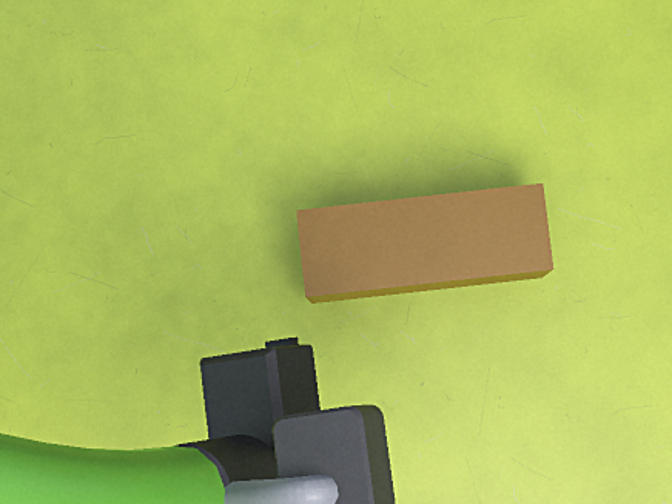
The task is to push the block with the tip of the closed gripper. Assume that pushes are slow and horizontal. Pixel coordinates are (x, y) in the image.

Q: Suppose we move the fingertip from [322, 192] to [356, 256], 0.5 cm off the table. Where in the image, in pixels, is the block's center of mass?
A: [423, 245]

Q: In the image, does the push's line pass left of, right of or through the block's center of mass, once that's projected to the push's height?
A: Left of it

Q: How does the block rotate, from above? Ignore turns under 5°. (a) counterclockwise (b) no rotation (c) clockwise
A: a
